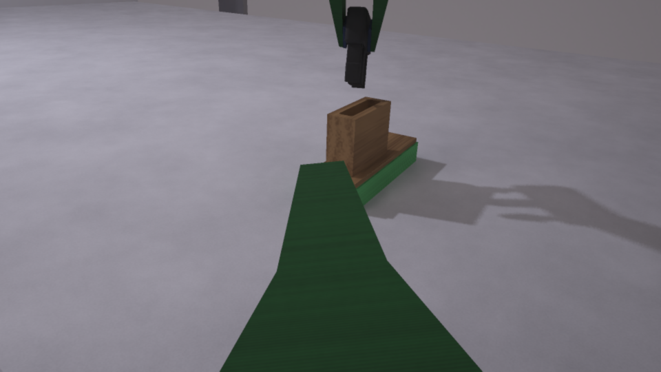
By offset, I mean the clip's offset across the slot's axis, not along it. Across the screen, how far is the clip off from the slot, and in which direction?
4 mm to the left
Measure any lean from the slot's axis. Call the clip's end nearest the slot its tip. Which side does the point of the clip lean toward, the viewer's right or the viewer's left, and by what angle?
The viewer's left, 2.0°
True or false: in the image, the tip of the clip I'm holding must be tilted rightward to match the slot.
True
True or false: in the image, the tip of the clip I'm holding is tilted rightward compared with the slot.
False
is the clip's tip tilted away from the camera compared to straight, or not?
no
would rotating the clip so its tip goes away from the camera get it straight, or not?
yes
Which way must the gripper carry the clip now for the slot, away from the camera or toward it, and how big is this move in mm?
Toward the camera, 4 mm.
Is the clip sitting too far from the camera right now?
Yes
